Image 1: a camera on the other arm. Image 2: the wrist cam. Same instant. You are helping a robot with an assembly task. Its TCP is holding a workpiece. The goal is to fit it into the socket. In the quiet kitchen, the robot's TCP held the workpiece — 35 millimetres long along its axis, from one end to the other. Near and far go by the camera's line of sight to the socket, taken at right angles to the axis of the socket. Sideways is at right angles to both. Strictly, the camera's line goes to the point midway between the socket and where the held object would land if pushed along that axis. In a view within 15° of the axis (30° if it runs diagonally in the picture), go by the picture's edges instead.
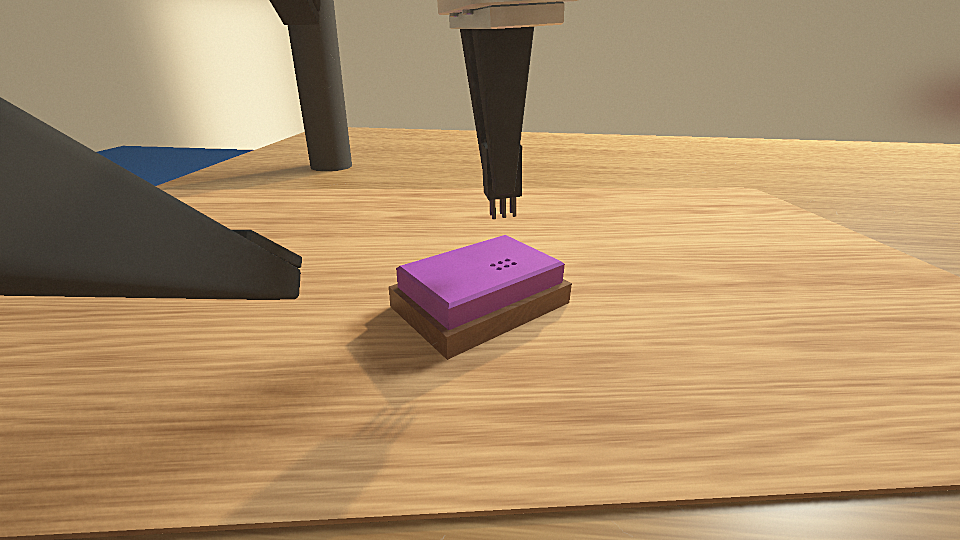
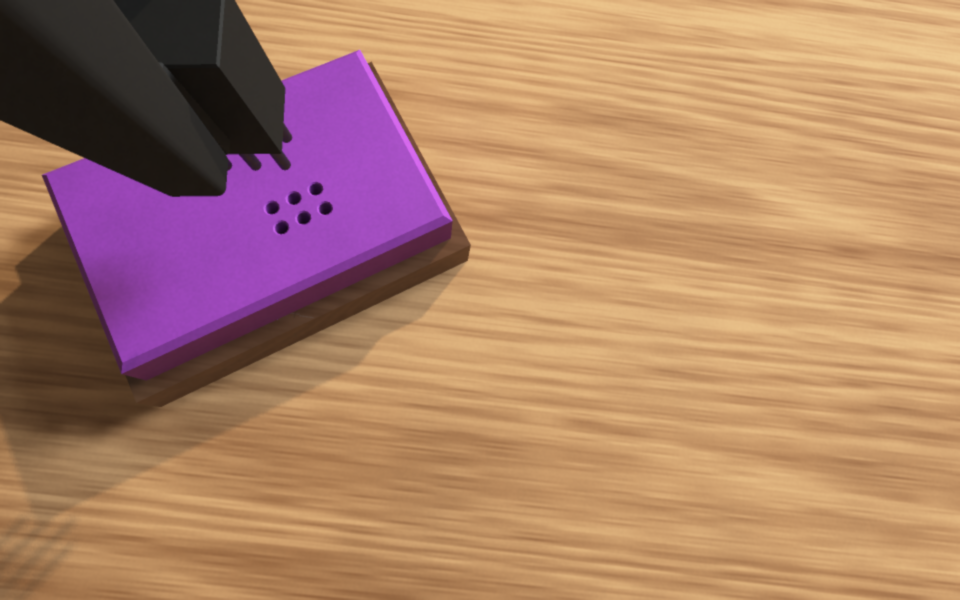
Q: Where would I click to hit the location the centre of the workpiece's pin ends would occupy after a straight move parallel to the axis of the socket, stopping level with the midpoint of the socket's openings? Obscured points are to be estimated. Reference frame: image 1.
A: [500, 265]
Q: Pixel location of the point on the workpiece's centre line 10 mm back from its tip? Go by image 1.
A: [502, 196]
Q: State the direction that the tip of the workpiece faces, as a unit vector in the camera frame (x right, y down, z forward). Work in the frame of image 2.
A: [0.00, 0.20, 0.98]
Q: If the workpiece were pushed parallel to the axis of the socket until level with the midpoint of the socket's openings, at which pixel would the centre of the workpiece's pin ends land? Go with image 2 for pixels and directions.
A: [291, 211]
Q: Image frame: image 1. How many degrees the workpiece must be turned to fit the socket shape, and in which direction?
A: 27° counterclockwise
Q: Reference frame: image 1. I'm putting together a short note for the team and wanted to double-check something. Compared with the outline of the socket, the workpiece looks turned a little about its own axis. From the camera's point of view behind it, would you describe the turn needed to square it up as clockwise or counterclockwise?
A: Counterclockwise
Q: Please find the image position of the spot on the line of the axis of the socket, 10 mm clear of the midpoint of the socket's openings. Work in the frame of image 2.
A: [288, 188]
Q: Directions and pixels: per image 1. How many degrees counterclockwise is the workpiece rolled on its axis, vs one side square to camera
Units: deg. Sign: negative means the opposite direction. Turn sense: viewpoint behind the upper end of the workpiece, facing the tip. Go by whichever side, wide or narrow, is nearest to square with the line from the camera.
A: +13
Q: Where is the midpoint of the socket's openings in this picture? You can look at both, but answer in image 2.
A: [298, 208]
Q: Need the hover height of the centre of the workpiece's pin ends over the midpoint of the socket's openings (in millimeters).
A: 27.4 mm
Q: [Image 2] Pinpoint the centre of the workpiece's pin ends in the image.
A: [256, 151]
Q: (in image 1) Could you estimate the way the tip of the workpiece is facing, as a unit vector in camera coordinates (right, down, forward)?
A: [0.05, 0.86, 0.50]
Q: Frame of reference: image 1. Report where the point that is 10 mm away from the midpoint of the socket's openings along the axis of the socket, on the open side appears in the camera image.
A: [504, 246]
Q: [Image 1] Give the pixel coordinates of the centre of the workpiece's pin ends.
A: [503, 215]
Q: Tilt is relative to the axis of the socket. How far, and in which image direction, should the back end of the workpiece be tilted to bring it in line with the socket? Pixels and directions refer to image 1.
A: 4° to the right
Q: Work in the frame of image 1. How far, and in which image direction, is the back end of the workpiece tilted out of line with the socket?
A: 4° to the left
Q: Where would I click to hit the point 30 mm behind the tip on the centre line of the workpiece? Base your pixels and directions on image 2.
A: [172, 48]
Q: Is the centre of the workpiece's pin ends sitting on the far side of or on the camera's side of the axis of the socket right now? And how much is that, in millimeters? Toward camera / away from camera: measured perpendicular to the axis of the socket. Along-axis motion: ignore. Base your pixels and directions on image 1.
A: camera's side, 1.2 mm
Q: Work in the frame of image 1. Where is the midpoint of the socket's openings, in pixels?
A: [503, 264]
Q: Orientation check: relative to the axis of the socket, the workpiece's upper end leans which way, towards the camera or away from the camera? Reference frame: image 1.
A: towards
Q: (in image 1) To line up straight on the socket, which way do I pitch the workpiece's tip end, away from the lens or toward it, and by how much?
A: Toward the lens, 4°
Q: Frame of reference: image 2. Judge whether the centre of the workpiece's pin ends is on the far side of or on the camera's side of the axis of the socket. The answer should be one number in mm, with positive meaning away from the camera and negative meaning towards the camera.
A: 0.0
